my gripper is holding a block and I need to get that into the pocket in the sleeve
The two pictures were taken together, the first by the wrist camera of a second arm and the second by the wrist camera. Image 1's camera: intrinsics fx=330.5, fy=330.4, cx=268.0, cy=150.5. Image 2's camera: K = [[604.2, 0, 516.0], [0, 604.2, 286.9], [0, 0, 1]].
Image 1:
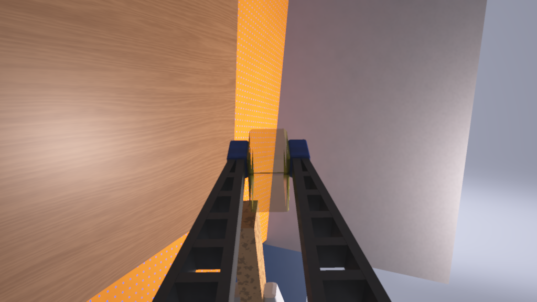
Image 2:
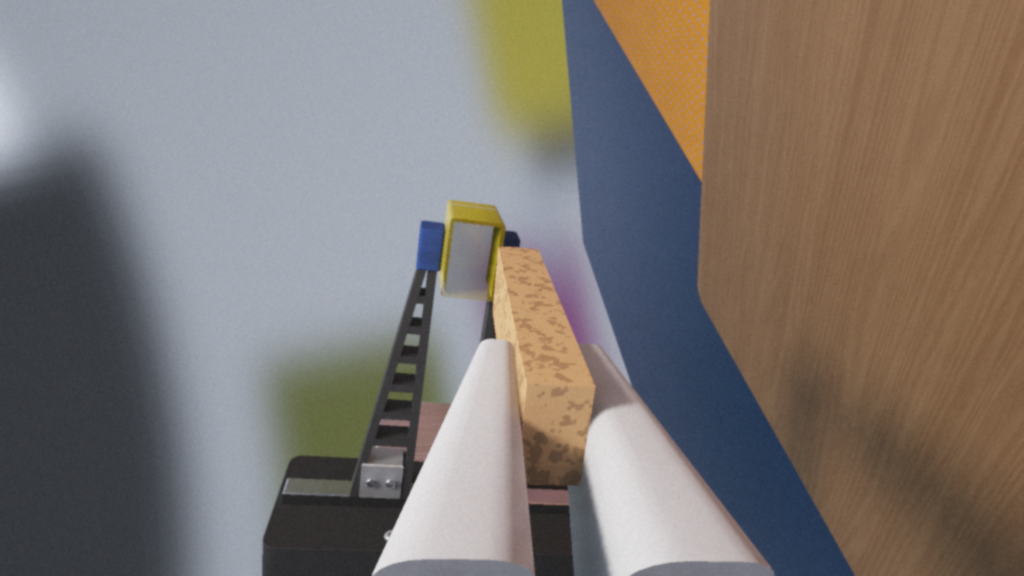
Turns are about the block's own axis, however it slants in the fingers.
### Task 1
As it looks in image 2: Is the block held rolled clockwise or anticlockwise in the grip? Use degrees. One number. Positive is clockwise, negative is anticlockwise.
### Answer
0

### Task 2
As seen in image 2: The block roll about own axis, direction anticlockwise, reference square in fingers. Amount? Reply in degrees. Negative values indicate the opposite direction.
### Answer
0
